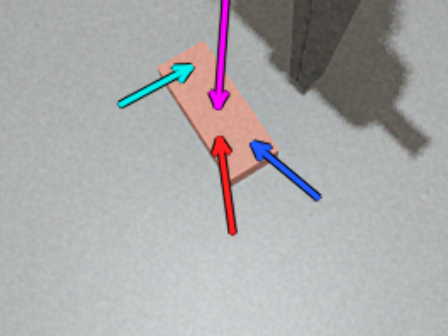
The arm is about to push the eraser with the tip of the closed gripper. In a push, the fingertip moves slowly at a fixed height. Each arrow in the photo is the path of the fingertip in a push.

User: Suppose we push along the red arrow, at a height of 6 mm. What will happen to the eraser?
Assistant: It slides along with almost no turn.
